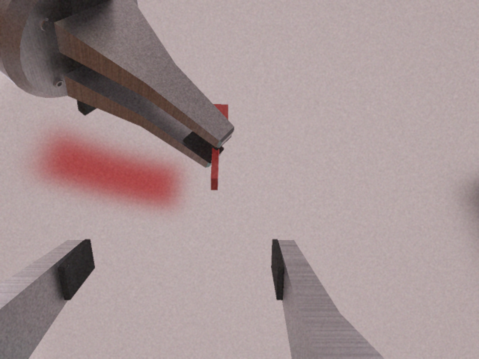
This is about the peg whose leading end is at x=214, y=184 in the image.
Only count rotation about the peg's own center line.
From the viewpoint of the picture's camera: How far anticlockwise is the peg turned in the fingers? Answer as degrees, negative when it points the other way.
16
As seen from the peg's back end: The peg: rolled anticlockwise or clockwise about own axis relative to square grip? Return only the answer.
clockwise
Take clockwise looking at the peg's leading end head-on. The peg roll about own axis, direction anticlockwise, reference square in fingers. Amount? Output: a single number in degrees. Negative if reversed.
16
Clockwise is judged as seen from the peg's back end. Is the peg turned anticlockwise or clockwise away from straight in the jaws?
clockwise
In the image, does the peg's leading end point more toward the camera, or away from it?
toward
